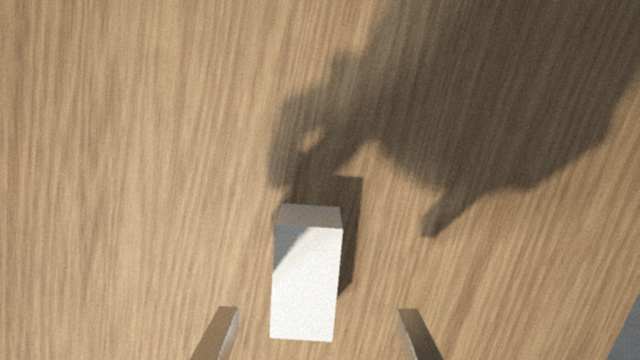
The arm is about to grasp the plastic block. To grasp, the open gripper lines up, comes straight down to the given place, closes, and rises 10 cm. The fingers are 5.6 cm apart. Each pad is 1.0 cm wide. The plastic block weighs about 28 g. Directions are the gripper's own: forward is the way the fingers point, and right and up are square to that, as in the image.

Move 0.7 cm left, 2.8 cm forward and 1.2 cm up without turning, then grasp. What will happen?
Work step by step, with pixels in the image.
Open fingertips: (236, 252) and (369, 253)
Their height above the table: 1.1 cm
Way in: clear.
The fingers overlap it by 1.5 cm from their tips.
Width at the pads: 2.4 cm
Once gripped, the pads press on it head-on.
Weight: about 28 g
Center of mass: (306, 269), 0.6 cm horizontally from the middle of where it's gripped
The pads can hold that.
Answer: It's held firmly, and lifts cleanly.

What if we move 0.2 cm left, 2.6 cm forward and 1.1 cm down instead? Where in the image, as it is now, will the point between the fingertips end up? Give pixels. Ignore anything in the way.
(313, 304)

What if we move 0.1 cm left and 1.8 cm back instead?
(315, 355)

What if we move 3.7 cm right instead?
(423, 320)

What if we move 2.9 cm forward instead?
(318, 278)

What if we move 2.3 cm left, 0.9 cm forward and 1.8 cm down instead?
(260, 343)
